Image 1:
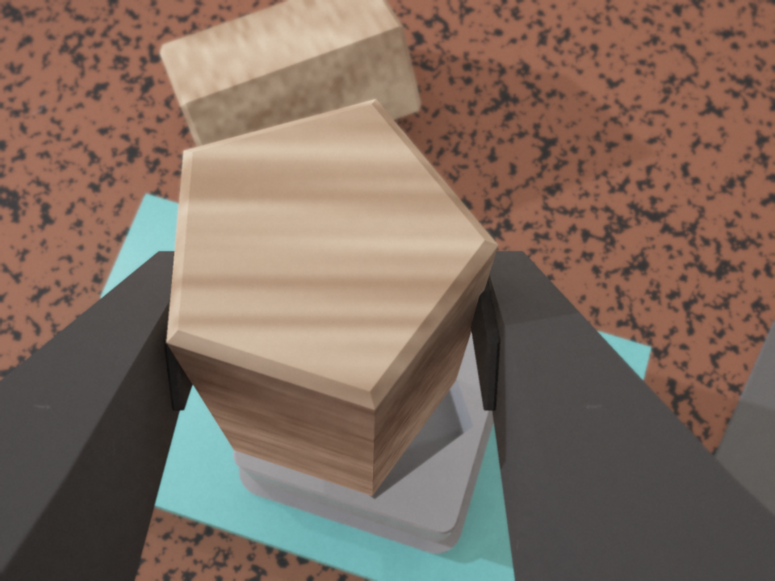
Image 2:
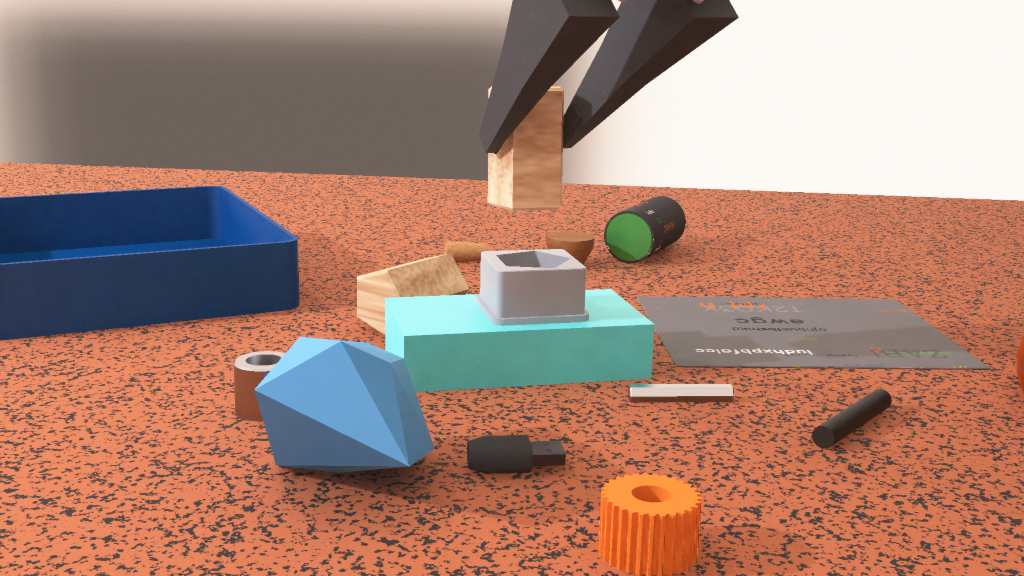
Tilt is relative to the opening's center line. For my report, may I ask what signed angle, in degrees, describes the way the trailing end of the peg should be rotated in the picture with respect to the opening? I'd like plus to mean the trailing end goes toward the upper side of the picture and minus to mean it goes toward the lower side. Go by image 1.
-3°
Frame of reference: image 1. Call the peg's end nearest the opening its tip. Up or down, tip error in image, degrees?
Down 3°
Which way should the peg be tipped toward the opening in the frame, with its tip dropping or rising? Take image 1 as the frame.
rising
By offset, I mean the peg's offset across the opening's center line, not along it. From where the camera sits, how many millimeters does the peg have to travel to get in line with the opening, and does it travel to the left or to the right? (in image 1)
5.3 mm, to the right
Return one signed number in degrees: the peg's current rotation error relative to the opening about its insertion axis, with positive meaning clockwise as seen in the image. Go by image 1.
-18
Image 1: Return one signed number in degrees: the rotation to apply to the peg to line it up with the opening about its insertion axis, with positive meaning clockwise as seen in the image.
18
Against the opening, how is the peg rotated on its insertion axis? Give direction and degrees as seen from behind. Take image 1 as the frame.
Anticlockwise 18°
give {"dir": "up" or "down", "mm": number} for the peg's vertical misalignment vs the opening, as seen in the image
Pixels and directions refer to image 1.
{"dir": "down", "mm": 3.4}
